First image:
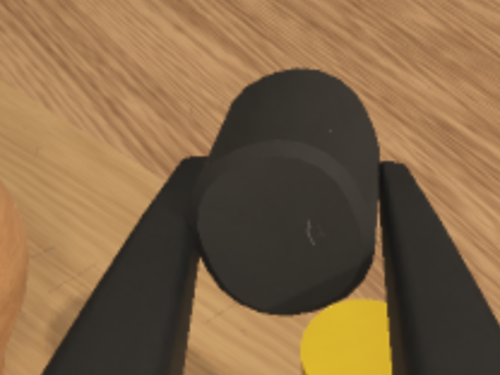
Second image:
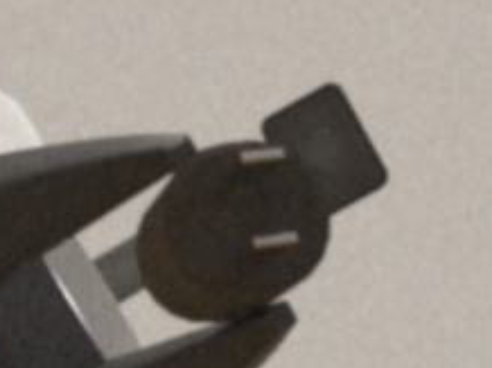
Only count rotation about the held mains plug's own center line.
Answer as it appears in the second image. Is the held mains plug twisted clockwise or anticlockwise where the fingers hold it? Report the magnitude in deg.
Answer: 24 degrees clockwise

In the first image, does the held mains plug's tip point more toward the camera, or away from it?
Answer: Away

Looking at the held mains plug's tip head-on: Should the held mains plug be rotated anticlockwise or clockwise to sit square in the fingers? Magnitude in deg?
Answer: 24 degrees anticlockwise
